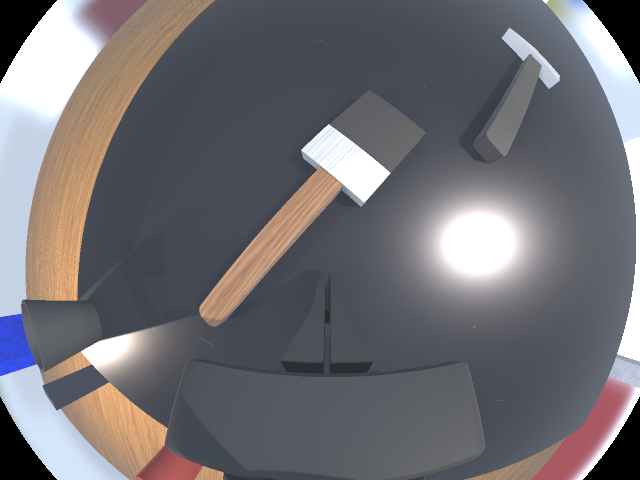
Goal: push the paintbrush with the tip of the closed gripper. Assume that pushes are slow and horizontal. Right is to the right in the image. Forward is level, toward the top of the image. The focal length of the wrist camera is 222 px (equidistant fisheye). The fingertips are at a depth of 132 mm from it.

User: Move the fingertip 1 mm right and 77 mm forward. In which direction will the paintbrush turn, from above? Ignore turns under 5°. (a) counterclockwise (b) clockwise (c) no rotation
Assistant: c

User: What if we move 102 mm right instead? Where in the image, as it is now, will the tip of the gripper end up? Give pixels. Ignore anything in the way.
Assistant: [472, 272]

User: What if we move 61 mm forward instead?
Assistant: [327, 179]

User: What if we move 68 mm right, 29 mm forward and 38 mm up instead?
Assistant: [463, 222]

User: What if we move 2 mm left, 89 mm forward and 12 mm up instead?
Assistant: [323, 131]
